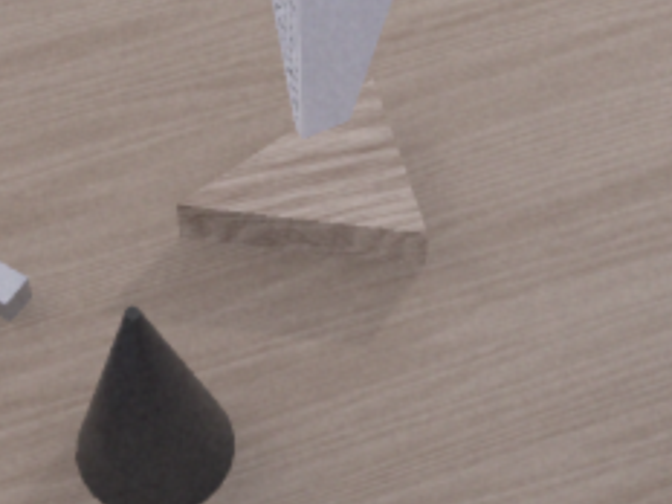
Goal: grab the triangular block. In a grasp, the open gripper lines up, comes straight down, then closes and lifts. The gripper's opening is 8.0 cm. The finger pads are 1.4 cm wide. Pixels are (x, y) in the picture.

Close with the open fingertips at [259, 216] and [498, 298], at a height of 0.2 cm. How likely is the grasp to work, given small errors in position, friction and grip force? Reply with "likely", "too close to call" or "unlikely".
unlikely
